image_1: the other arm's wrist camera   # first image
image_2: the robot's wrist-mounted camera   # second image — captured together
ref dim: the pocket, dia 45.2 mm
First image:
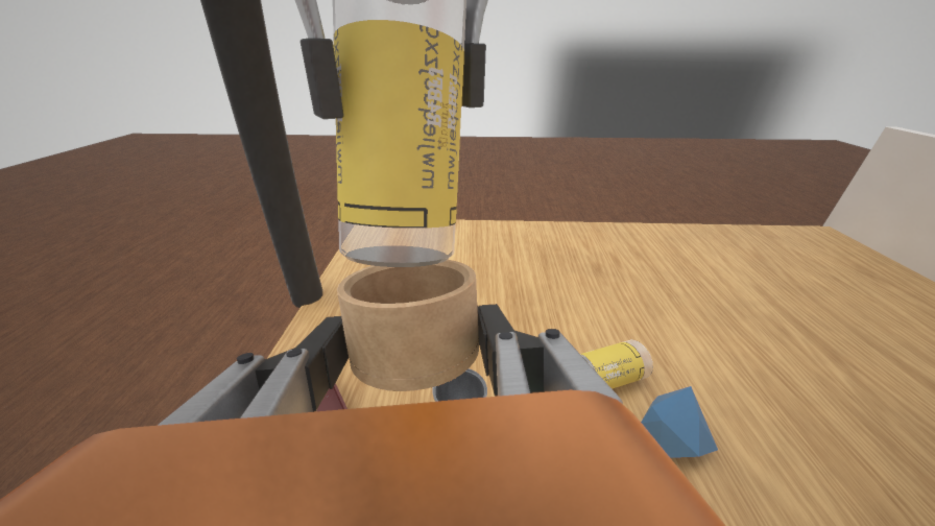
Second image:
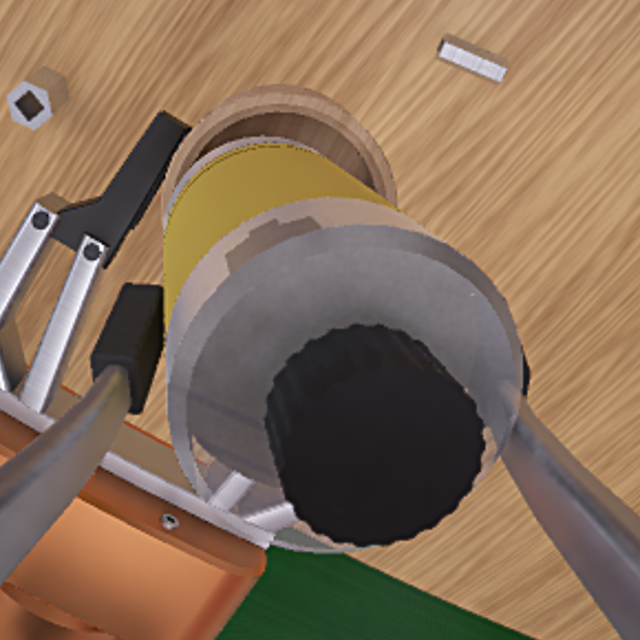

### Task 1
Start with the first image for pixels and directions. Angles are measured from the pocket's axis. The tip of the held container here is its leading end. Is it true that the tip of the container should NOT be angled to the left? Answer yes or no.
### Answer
yes

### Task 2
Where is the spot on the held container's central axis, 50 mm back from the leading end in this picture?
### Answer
(400, 113)

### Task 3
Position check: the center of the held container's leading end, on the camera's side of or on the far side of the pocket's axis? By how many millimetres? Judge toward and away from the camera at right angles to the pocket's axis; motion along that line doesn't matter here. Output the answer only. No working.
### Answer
Camera's side, 4 mm

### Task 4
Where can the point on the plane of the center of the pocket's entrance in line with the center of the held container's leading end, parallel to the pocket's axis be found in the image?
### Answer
(401, 281)

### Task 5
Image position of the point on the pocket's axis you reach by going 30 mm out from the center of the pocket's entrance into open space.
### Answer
(399, 202)

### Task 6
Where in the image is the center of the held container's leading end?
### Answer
(398, 255)

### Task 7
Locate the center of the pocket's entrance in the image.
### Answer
(407, 277)

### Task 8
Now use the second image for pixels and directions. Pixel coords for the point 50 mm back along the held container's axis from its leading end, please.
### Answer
(301, 306)

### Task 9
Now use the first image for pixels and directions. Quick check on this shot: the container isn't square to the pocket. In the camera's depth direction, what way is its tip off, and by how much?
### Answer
Toward the camera, 3°

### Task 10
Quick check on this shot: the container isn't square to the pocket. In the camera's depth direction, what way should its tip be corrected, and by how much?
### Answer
Away from the camera, 3°

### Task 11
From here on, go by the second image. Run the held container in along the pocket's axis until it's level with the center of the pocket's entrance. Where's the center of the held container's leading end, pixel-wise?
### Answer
(262, 221)

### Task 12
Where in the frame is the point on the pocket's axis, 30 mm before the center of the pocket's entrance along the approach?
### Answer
(280, 245)

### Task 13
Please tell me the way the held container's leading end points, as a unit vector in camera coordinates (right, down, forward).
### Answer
[-0.20, -0.12, 0.97]

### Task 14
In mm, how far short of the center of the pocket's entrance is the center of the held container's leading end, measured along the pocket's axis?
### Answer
11 mm

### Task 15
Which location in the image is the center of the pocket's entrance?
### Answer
(279, 212)

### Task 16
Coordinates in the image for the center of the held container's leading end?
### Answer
(261, 233)

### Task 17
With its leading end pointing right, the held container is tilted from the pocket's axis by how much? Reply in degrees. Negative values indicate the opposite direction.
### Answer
-8

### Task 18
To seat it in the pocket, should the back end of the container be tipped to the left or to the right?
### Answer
left
